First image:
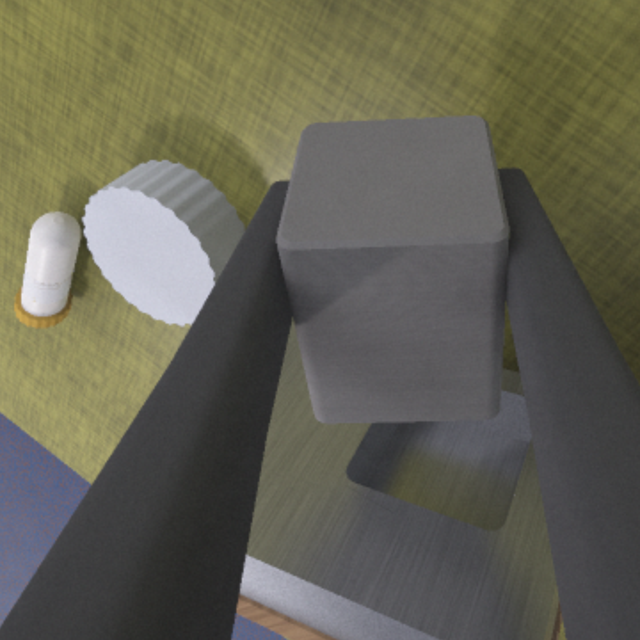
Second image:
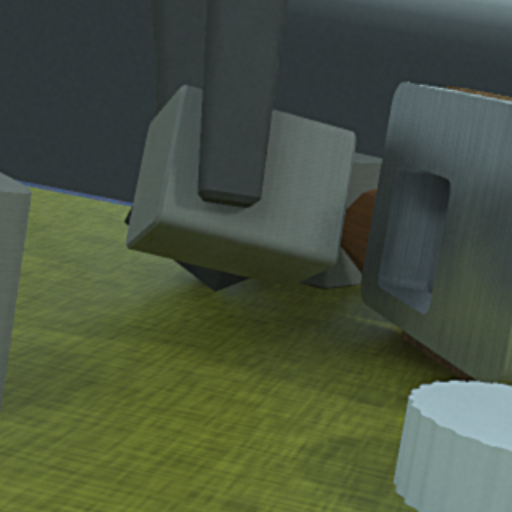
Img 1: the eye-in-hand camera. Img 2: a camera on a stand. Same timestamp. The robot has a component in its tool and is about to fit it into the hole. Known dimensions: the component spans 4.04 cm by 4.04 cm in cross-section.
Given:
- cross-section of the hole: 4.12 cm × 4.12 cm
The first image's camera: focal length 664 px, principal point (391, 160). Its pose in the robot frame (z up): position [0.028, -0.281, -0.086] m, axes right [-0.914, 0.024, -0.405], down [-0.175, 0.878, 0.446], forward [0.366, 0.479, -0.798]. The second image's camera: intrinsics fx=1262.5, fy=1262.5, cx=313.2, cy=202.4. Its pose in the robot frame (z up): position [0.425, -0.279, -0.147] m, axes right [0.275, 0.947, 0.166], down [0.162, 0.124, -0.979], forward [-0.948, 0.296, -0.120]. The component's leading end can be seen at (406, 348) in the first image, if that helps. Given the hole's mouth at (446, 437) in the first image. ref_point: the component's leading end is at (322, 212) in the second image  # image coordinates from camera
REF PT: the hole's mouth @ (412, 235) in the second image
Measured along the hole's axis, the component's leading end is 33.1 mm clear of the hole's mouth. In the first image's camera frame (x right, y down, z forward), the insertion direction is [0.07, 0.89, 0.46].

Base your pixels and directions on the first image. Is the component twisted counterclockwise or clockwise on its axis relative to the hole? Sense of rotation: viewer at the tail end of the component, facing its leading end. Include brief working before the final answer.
Across its leading end, its midline runs from (326, 350) to (487, 345)
Matched to the hole, that would run from (335, 326) to (484, 372)
So it's rolled about 22° counterclockwise
Answer: Counterclockwise
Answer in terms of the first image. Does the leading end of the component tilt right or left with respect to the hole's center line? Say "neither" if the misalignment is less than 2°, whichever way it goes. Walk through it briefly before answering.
Leading end at (406, 348)
50 mm back along its center line: (393, 179)
If it were straight, that would be at (392, 162)
The difference has a component of 1.2 px right
At about 5.02 px/mm, that's 1.2 / 5.02 = 0.2 mm
Its tail end leans asin(0.2 / 50) = 0° that way
Answer: neither
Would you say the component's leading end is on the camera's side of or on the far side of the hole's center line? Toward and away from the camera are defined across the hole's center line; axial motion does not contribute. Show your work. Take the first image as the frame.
The first image: leading end at (406, 348), hole at (446, 437)
The second image: leading end at (322, 212), hole at (412, 235)
Let g be the gap along the axis, d the offset away from the first image's camera, and s the offset to the right in the first image
s ≈ -8.6 mm
In the first image it looks 19.8 mm out along the axis: 0.64 g + 0.77 d + 0.03 s = 19.8
In the second image it looks 26.8 mm out along the axis: 0.91 g - 0.11 d + 0.4 s = 26.8
Solving: g = 33.1 mm, d = -1.4 mm
Answer: Camera's side
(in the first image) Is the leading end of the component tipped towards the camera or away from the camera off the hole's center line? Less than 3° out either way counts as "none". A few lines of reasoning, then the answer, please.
If it were straight, the component would be seen about 47° from end-on
It's seen about 39° from end-on
Its tail end leans 47 - 39 = 8° towards the camera, so its leading end points away from the camera
Answer: Away
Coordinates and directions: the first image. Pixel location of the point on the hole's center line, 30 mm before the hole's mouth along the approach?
(442, 351)
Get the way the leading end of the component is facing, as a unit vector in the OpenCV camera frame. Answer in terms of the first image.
[0.06, 0.82, 0.57]
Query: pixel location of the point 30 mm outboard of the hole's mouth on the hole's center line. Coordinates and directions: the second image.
(322, 225)
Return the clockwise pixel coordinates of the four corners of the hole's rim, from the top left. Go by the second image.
(398, 161), (452, 180), (427, 317), (376, 285)
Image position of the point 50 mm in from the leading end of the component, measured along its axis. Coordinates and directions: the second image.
(159, 170)
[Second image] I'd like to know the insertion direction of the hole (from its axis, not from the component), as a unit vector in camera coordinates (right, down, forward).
[0.93, 0.12, 0.34]
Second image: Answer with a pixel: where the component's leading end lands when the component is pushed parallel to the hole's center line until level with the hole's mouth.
(424, 224)
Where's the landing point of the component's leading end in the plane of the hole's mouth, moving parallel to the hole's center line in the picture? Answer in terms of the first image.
(413, 444)
